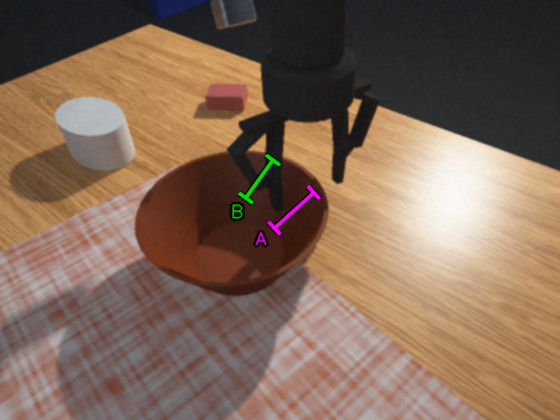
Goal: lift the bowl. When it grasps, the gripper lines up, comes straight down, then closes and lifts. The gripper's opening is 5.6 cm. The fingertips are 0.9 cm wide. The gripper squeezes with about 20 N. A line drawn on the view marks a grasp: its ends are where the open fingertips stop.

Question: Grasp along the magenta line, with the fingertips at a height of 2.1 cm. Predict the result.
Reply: It swings in the fingers, since they grip too far from its center of mass.
